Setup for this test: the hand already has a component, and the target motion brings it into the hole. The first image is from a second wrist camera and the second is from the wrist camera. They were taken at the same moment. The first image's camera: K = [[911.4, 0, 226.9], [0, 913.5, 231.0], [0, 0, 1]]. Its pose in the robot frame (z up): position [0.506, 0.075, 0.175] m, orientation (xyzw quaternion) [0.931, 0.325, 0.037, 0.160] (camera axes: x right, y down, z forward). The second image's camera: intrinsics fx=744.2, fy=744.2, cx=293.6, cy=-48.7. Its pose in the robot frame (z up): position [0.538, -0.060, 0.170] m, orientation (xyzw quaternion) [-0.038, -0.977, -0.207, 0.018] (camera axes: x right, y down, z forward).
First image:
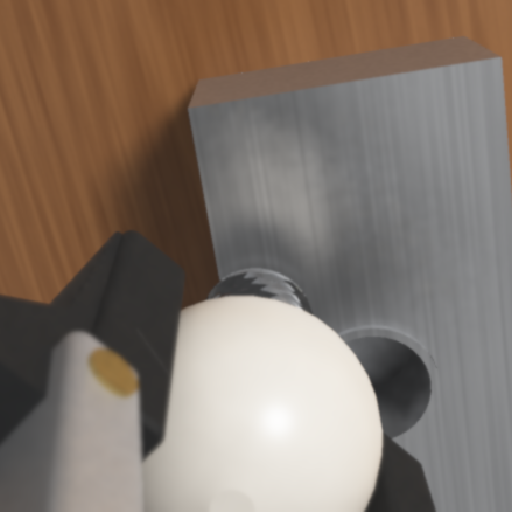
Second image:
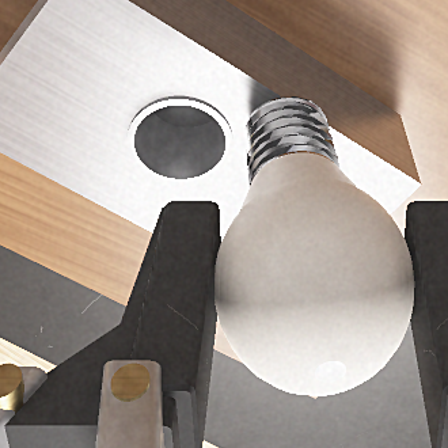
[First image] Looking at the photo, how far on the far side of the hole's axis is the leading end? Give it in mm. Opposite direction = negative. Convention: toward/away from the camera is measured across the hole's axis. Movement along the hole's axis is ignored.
-14

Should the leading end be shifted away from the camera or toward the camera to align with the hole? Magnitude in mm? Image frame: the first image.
14 mm away
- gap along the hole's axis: 1 mm

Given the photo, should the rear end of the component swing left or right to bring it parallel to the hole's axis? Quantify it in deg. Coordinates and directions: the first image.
2° right

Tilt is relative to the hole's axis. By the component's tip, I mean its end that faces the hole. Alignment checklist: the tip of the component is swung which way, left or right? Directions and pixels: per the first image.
right
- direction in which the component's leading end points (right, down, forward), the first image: [0.08, -0.26, 0.96]

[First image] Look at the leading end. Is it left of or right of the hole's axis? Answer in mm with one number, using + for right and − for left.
-16

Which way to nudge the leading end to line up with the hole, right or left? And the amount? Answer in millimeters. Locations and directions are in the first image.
16 mm right
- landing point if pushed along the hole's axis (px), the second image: (286, 126)
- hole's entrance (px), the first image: (371, 390)
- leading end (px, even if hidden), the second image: (286, 129)
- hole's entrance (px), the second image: (180, 143)
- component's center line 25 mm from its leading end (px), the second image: (303, 225)
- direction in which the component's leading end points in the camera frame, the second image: [-0.13, -0.42, 0.90]
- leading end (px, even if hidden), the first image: (256, 320)
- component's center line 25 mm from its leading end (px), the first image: (247, 392)
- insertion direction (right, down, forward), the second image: [-0.05, -0.40, 0.91]

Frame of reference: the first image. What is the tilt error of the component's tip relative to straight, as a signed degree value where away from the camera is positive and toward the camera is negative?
+4°

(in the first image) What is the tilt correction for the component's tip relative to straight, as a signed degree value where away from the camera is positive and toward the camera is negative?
-4°
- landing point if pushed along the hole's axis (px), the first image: (256, 318)
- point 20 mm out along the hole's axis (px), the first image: (388, 464)
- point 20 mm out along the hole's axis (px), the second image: (169, 217)

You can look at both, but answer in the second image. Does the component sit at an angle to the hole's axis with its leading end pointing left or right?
left

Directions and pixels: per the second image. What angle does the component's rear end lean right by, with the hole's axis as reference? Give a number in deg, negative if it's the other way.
4

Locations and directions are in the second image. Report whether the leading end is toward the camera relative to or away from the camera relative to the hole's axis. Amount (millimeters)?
4 mm toward

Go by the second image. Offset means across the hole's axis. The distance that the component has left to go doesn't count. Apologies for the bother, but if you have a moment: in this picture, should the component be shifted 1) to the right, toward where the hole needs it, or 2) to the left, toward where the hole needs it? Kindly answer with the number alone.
2

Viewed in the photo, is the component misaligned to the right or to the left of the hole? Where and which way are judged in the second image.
Right
